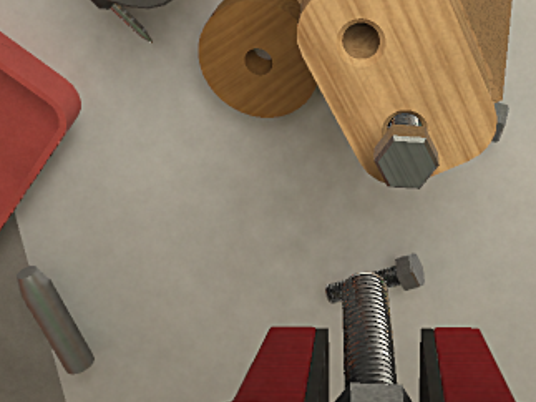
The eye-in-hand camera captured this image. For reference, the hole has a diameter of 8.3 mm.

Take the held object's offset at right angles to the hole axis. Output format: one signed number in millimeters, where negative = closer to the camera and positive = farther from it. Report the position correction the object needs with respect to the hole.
-15.6

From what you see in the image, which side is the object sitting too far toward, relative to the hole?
The right

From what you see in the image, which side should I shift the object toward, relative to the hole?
The left

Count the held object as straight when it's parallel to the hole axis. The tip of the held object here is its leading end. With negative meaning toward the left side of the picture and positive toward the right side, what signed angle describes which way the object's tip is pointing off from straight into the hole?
-2.7°
